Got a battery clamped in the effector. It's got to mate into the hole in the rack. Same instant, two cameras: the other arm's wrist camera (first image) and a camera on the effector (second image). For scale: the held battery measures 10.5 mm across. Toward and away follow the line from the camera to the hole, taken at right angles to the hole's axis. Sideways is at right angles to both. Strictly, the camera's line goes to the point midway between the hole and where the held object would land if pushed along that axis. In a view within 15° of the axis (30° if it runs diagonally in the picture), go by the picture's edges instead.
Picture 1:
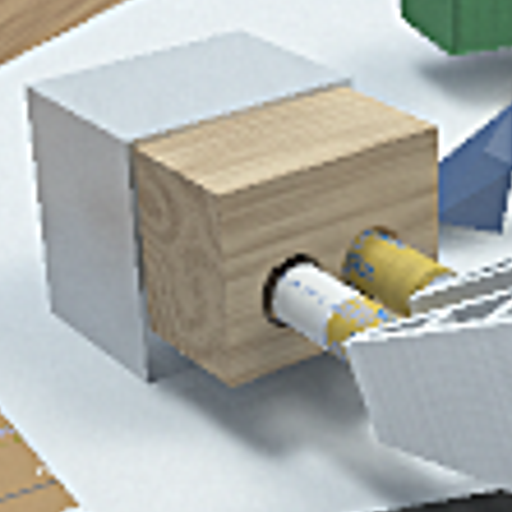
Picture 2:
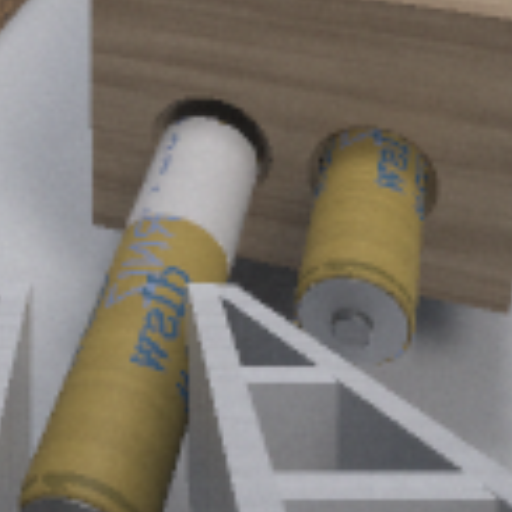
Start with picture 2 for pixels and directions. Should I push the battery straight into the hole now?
Yes. It's lined up and straight, so guide it straight in.
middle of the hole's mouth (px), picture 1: (292, 291)
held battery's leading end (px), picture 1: (297, 293)
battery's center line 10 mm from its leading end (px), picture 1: (332, 315)
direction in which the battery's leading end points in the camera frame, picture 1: [-0.61, -0.32, 0.73]
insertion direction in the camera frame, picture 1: [-0.61, -0.32, 0.73]
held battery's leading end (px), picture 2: (209, 156)
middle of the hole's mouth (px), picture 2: (210, 149)
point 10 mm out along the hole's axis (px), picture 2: (188, 213)
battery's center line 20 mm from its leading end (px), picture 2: (160, 299)
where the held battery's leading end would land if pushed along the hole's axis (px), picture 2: (211, 149)
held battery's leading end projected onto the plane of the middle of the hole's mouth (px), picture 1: (293, 290)
